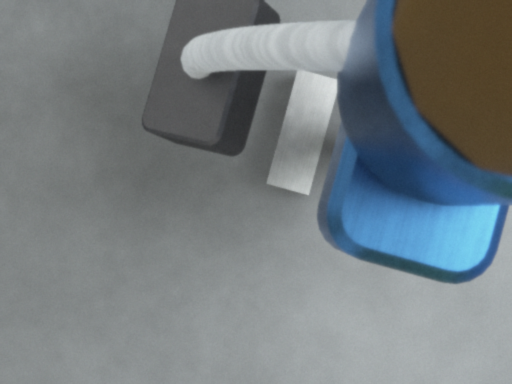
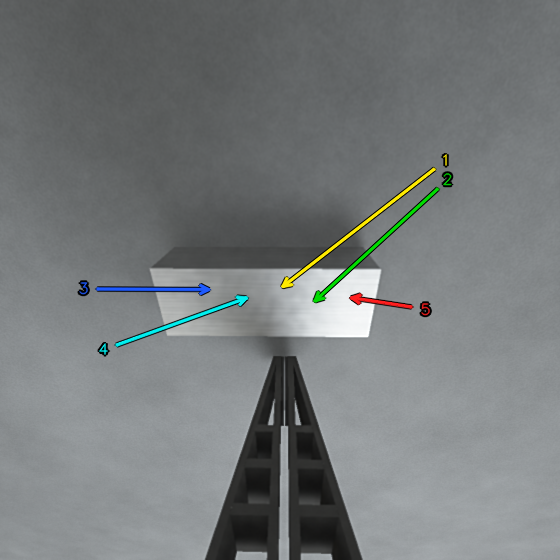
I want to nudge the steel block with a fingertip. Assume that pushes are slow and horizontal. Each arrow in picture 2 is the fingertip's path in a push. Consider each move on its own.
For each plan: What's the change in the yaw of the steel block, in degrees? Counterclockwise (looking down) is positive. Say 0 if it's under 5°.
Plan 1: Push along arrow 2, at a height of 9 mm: -35
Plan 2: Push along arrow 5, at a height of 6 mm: 0
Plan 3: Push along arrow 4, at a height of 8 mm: 0
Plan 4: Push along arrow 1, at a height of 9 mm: -19
